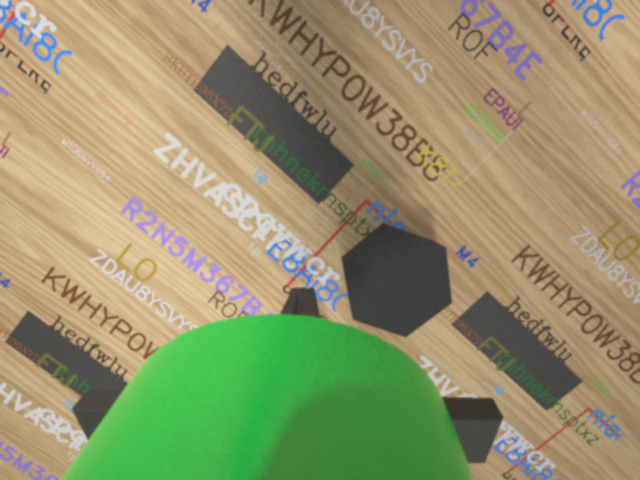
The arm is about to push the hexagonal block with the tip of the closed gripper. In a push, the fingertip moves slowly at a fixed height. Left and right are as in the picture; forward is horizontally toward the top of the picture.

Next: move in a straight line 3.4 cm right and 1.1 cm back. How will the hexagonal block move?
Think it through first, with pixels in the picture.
The push goes from (303, 293) to (381, 317).
In the picture, it goes mostly right.
The center of mass is at (394, 279).
The push's line passes below the center of mass.
Pushing right, below the center of mass, turns it counterclockwise.
Answer: It slides, and turns counterclockwise by about 35° (seen from above).

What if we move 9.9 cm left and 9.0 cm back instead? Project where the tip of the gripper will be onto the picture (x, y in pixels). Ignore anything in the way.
(109, 461)

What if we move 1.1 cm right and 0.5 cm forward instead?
(327, 282)

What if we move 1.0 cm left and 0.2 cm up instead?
(279, 295)
